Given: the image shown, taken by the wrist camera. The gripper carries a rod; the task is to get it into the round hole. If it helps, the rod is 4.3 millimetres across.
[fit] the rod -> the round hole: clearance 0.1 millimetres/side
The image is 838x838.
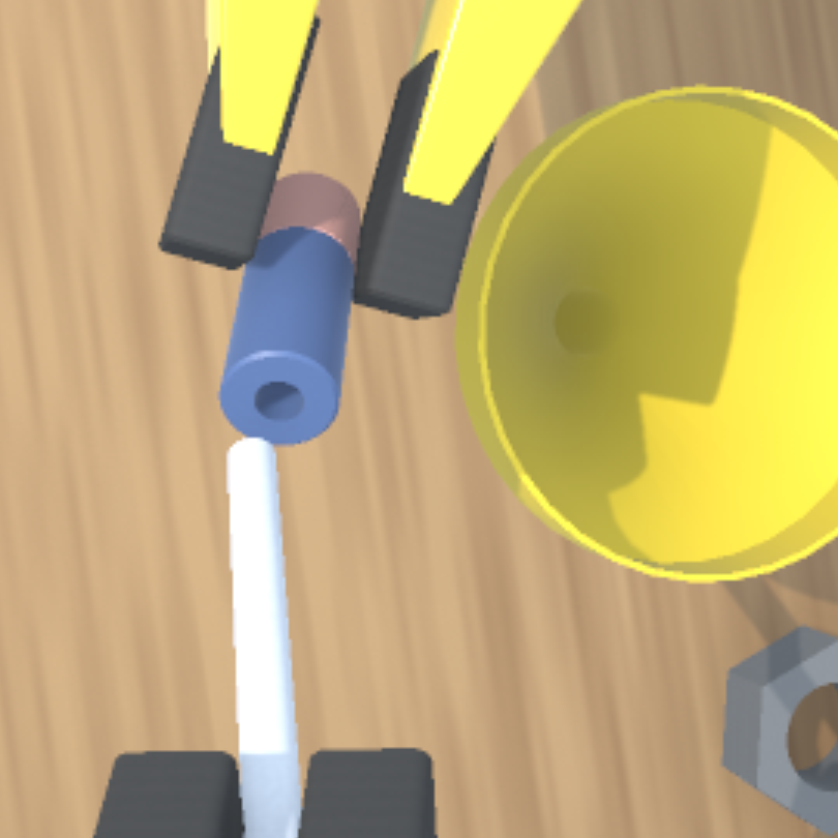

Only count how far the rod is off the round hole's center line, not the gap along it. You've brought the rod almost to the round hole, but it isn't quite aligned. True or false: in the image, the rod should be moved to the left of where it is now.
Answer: False
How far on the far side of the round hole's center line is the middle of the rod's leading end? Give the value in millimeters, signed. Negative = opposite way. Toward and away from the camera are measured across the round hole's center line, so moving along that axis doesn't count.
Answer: 4.3
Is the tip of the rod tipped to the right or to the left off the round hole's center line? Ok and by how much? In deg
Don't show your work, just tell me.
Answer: 8° left
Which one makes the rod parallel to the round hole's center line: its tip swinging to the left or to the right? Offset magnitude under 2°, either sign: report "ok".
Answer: right
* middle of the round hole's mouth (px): (279, 401)
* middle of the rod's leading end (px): (251, 455)
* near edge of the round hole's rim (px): (282, 381)
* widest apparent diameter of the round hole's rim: 50 px
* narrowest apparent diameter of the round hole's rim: 39 px
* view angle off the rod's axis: 40°
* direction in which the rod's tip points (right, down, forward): [-0.17, -0.48, 0.86]
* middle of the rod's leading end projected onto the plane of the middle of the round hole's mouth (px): (255, 434)
